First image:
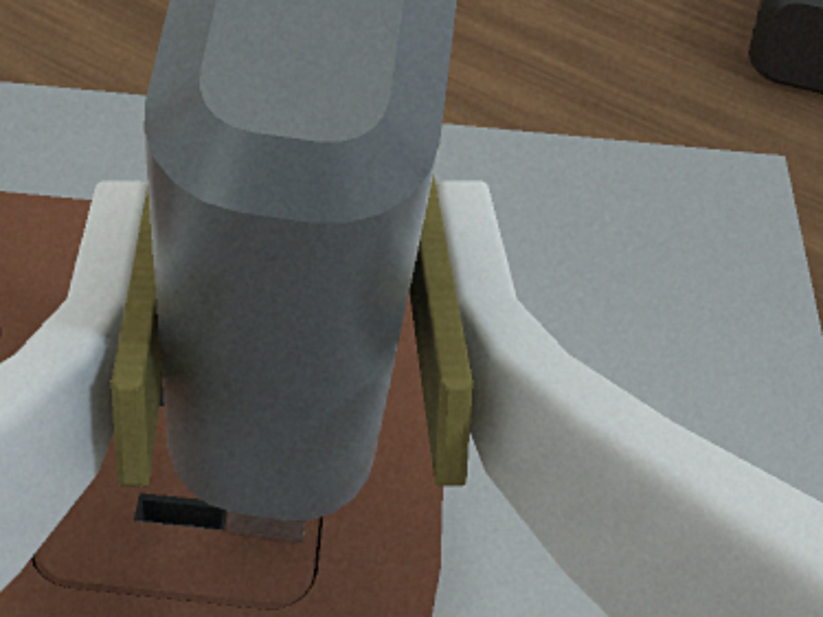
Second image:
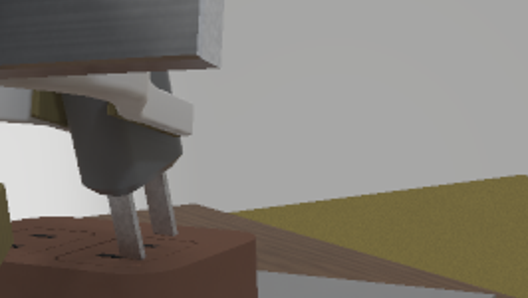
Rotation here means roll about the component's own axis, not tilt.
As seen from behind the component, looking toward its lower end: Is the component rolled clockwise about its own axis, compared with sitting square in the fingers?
Yes
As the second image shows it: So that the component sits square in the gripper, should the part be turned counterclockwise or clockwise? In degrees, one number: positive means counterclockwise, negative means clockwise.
8.5
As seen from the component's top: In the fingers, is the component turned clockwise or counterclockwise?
Clockwise
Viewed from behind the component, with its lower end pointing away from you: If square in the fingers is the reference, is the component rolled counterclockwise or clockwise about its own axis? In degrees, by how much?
Clockwise, 8.5°
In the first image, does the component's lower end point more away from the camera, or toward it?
Away
